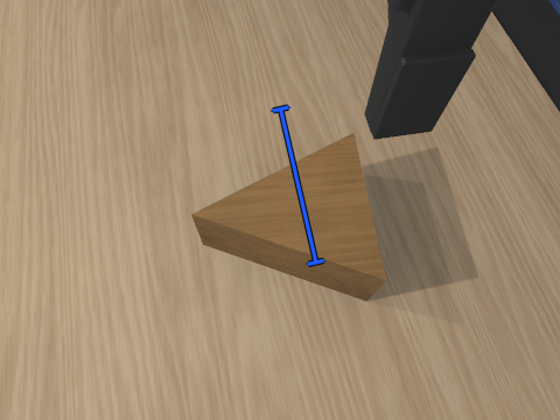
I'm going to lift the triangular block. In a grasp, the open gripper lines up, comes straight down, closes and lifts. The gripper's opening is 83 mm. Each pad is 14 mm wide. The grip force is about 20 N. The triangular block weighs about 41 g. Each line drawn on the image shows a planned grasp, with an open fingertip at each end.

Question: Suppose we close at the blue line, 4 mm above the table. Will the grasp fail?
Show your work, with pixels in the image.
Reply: Open fingertips: (280, 109) and (316, 262)
Way in: a finger hits the triangular block at (342, 239).
Answer: Yes
